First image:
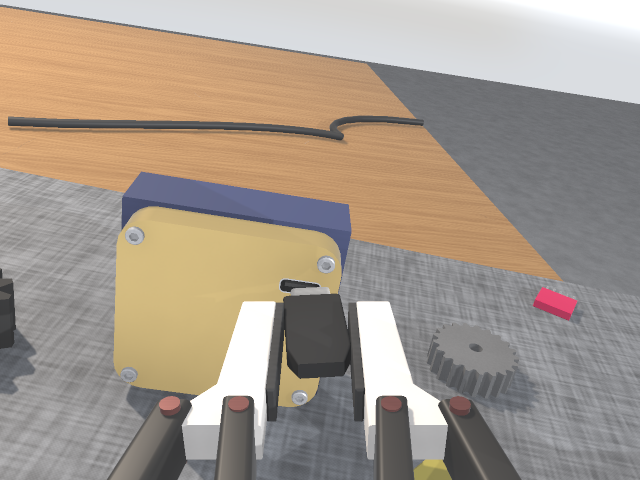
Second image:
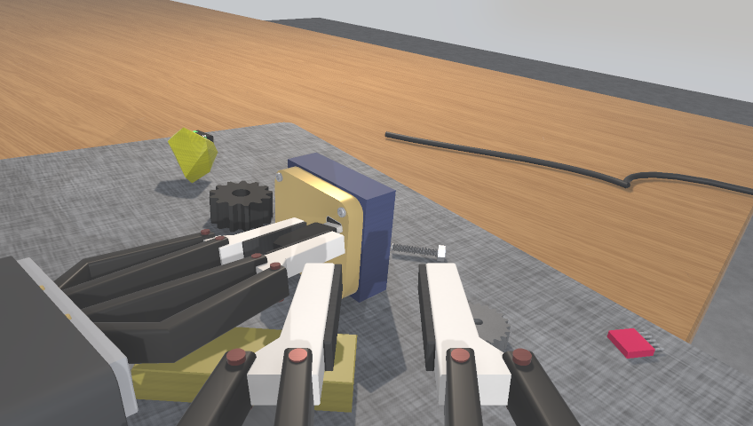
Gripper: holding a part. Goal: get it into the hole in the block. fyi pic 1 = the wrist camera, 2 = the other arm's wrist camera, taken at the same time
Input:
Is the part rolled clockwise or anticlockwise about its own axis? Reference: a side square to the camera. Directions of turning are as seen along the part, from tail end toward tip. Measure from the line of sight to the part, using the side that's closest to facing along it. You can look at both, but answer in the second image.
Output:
clockwise
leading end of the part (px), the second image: [334, 226]

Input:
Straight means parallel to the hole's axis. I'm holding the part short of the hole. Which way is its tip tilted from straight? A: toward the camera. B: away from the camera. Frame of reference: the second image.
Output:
B

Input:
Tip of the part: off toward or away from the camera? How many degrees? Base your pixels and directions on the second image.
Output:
Away, 4°

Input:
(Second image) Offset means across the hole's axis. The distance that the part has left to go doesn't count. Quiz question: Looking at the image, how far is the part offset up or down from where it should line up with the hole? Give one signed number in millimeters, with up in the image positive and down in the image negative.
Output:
-2 mm

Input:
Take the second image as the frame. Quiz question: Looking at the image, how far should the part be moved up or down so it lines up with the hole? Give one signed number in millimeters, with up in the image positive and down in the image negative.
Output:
+2 mm
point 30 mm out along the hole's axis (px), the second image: [289, 239]
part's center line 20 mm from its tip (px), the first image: [315, 329]
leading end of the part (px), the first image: [310, 292]
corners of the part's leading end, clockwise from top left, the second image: [326, 221], [342, 225], [343, 232], [327, 228]
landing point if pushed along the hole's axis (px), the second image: [337, 225]
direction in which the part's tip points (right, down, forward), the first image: [-0.09, -0.45, 0.89]

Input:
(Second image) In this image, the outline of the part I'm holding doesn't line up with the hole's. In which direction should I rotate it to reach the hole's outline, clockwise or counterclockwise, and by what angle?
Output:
Clockwise, 10°.

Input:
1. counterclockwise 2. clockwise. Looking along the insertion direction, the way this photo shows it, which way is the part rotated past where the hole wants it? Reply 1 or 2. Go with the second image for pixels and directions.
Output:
1
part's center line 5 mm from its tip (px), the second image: [328, 229]

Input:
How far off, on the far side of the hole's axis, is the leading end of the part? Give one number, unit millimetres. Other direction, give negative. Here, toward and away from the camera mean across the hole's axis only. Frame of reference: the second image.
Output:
-3
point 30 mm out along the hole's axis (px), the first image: [296, 344]
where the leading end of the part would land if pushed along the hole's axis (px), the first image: [310, 289]
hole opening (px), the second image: [334, 223]
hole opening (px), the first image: [300, 287]

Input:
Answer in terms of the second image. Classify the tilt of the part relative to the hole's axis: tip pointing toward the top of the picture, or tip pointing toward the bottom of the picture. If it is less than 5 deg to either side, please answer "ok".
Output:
ok

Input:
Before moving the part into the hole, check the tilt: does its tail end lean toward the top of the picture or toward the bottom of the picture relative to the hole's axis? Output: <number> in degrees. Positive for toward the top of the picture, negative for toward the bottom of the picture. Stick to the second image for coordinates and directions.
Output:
-3
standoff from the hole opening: 2 mm
